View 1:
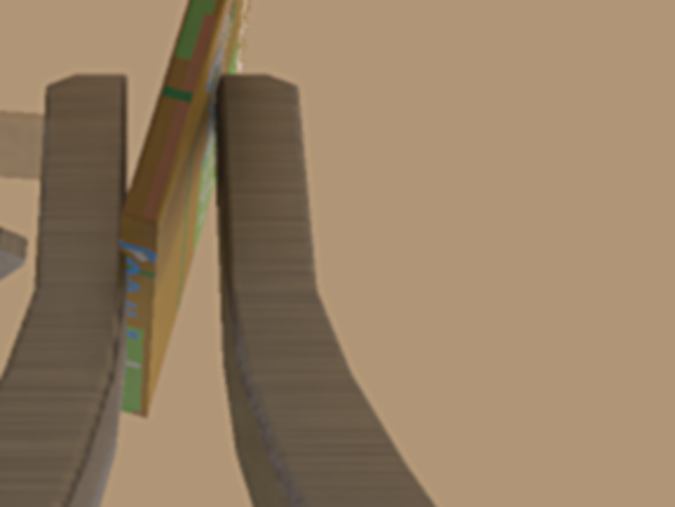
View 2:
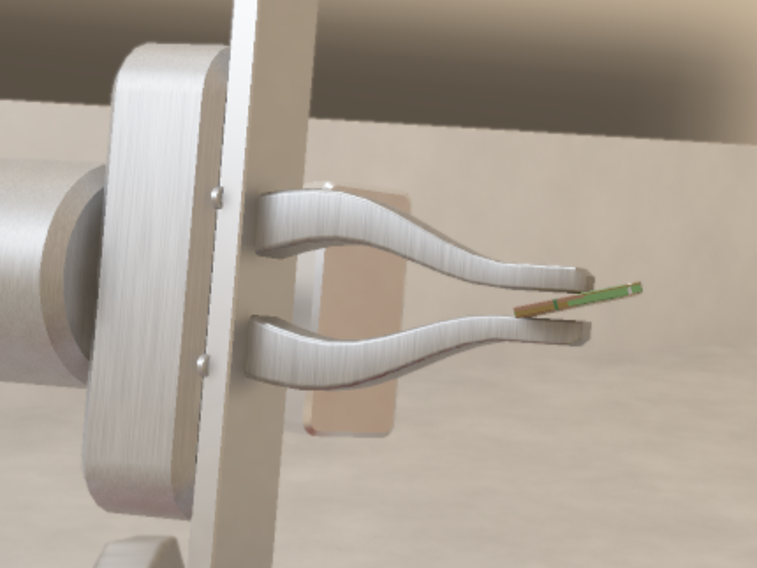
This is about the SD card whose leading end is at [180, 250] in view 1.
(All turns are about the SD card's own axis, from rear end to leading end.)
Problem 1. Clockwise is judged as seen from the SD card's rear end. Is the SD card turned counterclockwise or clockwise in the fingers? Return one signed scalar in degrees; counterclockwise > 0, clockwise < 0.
-15.9
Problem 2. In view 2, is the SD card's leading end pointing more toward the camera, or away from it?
Toward
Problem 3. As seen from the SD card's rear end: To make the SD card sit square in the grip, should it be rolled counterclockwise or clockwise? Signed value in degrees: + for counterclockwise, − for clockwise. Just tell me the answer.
+15.9
